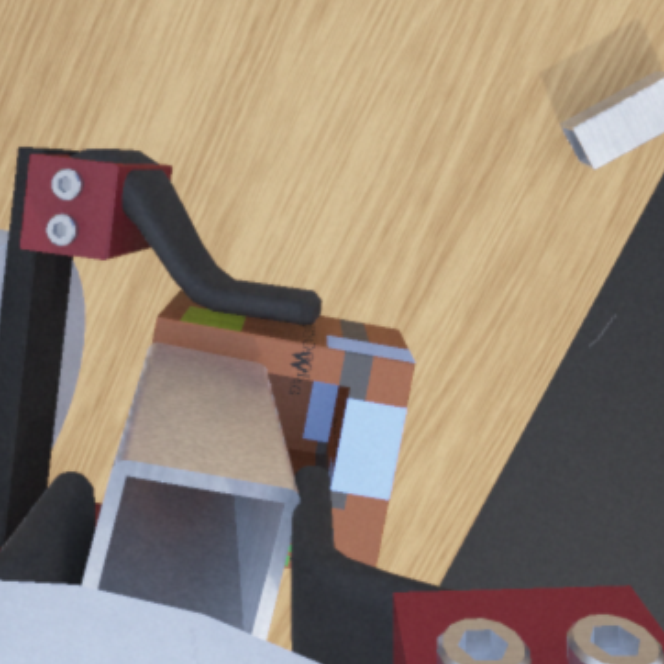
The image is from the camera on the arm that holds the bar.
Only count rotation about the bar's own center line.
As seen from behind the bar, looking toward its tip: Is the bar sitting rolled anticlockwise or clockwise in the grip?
Clockwise

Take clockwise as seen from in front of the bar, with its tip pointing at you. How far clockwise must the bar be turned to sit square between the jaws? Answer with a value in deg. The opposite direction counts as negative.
15

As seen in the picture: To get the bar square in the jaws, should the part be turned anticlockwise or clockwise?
Anticlockwise

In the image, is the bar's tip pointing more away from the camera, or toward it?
Away

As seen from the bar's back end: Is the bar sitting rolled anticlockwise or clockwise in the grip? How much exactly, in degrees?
15 degrees clockwise
